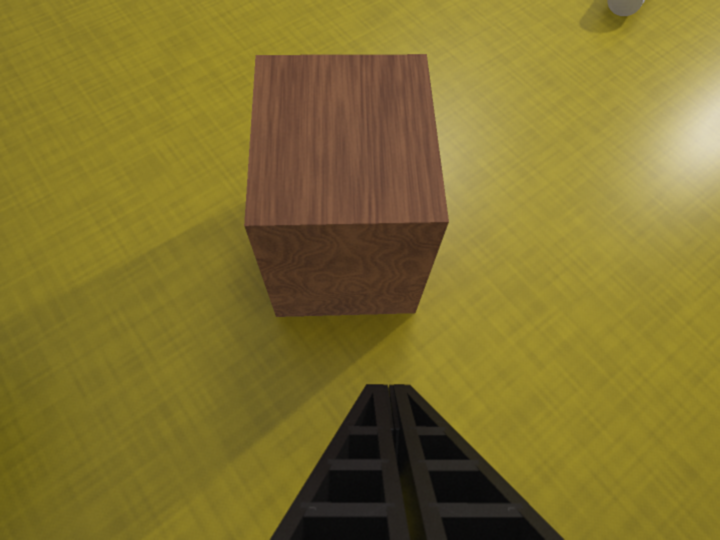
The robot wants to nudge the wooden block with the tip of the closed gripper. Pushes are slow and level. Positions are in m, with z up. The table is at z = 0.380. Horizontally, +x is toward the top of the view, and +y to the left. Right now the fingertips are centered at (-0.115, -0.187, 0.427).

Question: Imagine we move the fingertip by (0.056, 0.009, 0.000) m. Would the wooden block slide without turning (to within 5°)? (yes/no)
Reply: yes

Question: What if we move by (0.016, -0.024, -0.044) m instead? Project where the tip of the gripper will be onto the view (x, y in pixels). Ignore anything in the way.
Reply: (448, 385)

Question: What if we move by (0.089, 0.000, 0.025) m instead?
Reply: (386, 53)

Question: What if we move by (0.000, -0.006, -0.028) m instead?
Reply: (400, 427)

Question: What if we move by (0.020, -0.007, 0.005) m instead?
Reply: (414, 322)
